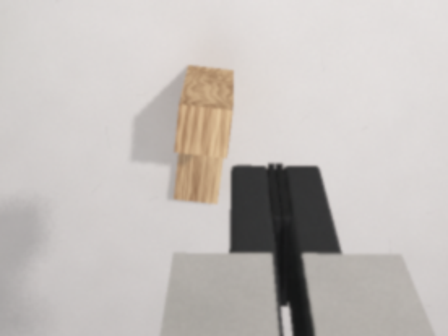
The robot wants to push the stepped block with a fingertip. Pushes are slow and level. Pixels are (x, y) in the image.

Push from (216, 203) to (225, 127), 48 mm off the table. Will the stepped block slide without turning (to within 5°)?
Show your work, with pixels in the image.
In the image, it goes mostly up.
The center of mass is at (204, 121). Projected to the push's height, it's at (202, 141).
The push's line passes right of the center of mass.
Pushing up, right of the center of mass, turns it counterclockwise.
Answer: No.
